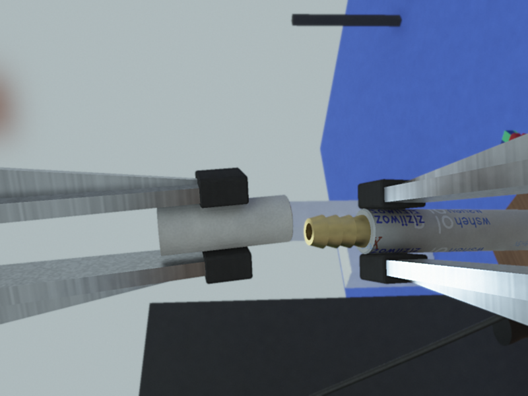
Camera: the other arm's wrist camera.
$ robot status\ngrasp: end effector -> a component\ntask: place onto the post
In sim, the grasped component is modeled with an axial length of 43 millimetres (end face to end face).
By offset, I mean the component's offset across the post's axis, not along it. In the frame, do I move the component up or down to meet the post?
down

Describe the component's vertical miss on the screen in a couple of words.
Too far up

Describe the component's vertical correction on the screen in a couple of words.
Move it down

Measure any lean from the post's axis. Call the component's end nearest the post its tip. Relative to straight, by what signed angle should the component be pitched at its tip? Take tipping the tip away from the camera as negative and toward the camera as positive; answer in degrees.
-5.3°

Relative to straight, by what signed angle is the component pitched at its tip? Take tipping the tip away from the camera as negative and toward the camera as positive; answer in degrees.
+5.3°

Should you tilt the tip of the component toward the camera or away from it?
away

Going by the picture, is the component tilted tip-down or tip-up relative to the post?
tip-up

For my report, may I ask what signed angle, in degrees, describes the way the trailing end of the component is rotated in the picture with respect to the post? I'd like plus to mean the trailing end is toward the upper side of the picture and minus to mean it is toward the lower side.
-5.5°
